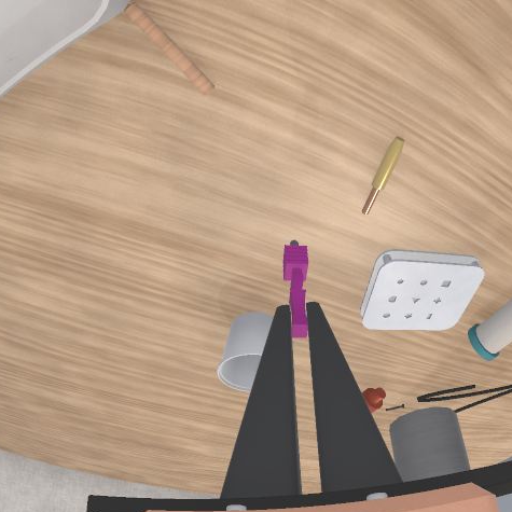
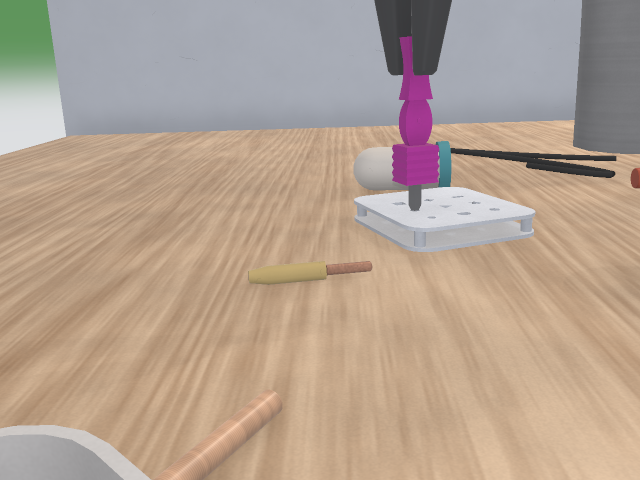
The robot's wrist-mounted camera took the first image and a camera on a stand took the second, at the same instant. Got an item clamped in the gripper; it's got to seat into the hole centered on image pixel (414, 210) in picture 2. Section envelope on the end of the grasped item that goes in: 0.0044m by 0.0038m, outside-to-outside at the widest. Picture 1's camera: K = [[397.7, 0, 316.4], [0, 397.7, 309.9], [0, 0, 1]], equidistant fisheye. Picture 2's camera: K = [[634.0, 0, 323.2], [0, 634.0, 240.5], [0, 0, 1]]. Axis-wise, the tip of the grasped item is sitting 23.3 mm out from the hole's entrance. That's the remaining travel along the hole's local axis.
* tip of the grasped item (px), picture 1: (294, 241)
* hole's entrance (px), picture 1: (423, 282)
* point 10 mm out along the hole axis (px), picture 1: (427, 294)
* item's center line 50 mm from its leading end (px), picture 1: (299, 328)
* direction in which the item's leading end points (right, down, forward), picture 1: [-0.08, -0.77, 0.64]
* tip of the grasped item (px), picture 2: (414, 209)
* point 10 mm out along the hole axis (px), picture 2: (414, 189)
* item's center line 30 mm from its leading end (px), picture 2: (415, 111)
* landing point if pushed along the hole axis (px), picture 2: (414, 280)
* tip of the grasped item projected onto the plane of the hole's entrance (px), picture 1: (292, 212)

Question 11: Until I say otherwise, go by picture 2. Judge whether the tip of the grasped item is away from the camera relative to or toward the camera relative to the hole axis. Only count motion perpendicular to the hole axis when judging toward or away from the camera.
toward

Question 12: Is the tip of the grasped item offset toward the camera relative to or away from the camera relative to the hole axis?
toward

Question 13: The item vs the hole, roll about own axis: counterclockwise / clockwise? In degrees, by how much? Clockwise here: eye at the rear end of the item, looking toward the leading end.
Unclear from this view: somewhere between 24.0° clockwise and 9.0° counterclockwise. I'd look again from closer, or from another side.
